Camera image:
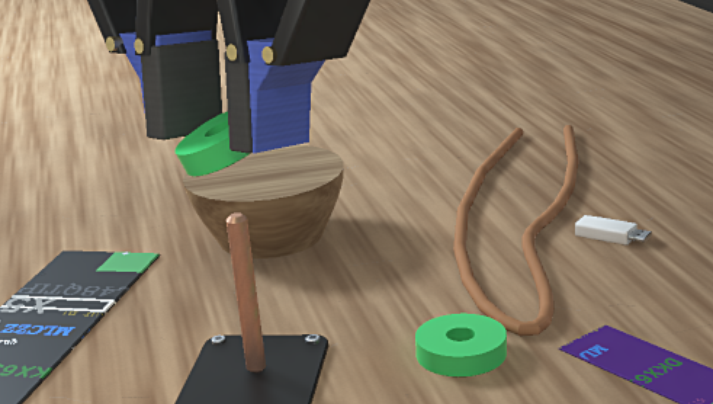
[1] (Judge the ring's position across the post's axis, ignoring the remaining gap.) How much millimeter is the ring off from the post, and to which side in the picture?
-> 1.1 mm to the right

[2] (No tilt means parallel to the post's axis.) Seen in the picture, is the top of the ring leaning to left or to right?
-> left

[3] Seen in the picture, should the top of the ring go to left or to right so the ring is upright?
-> right

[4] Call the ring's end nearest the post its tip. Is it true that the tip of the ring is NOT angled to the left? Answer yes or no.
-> yes
